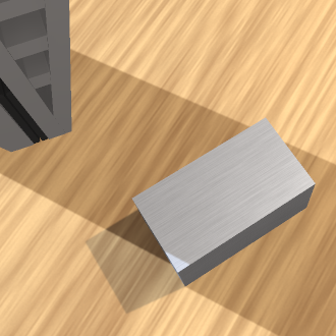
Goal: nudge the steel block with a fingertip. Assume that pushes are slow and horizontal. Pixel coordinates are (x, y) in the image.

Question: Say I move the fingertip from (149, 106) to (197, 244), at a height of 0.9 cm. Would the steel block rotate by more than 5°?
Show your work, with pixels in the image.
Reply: In the image, it goes mostly down.
The center of mass is at (224, 203). Projected to the push's height, it's at (225, 207).
The push's line passes left of the center of mass.
Pushing down, left of the center of mass, turns it counterclockwise.
Answer: Yes
